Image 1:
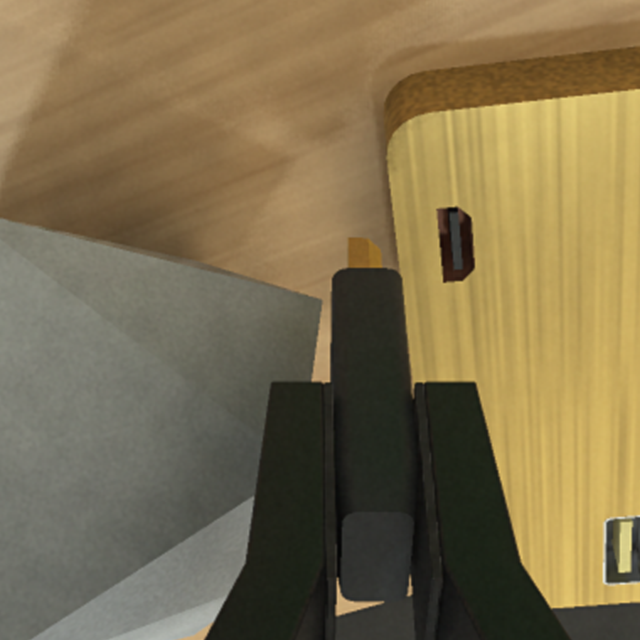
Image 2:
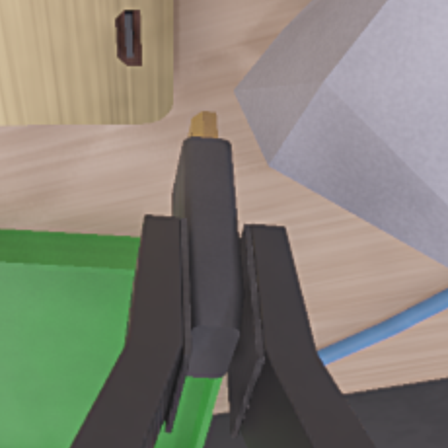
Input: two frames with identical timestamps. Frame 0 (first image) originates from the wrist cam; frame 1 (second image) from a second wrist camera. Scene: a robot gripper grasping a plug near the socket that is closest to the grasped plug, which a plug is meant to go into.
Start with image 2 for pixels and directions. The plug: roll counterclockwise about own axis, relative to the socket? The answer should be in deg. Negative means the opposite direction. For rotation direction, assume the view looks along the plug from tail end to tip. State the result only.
-8
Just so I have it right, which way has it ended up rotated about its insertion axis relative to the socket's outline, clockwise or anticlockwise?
Clockwise
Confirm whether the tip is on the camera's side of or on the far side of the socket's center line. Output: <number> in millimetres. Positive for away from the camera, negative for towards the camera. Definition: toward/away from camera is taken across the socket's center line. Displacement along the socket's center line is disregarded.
10.1
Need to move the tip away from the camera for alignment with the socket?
No
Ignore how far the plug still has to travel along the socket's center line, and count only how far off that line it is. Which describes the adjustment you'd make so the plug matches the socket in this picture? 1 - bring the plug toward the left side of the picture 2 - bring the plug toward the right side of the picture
1
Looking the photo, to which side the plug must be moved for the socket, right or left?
Left
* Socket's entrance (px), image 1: [456, 244]
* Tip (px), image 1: [363, 276]
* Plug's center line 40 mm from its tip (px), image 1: [373, 502]
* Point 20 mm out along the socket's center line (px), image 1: [469, 332]
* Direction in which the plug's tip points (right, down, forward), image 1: [0.01, -0.60, 0.80]
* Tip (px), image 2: [199, 135]
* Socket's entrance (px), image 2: [128, 38]
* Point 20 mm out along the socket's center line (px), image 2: [125, 106]
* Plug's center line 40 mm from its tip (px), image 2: [207, 310]
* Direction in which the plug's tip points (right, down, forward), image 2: [0.00, -0.69, 0.72]
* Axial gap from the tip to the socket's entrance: 17.8 mm
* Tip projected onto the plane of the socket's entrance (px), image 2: [196, 75]
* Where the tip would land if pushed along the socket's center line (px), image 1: [359, 201]
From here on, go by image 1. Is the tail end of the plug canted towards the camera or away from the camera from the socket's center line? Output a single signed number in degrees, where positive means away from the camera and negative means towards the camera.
0
